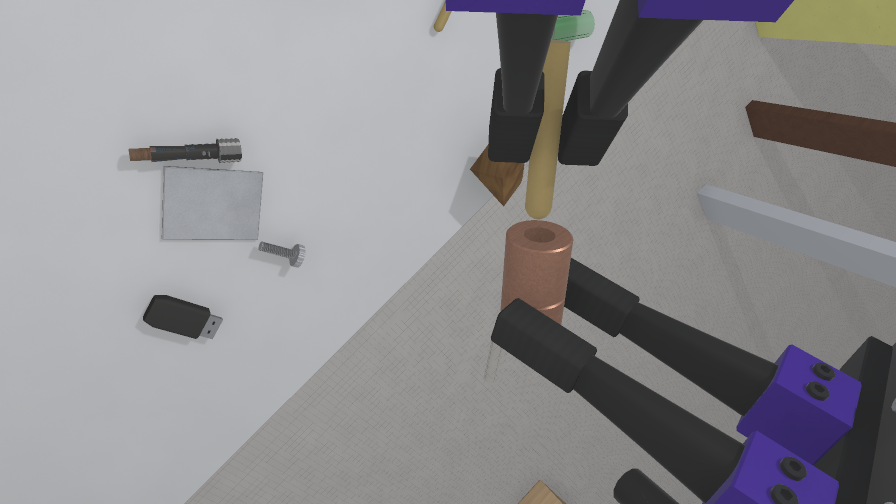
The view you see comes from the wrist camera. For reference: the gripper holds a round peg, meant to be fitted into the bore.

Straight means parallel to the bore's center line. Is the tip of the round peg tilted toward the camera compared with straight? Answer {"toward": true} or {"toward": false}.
{"toward": true}
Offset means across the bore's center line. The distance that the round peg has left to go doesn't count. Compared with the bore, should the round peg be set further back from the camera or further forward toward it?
Further back
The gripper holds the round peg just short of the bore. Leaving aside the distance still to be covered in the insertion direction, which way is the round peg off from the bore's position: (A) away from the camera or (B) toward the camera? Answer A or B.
B
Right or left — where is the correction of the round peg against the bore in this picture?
Right
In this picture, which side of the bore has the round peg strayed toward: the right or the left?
It has strayed toward the left.
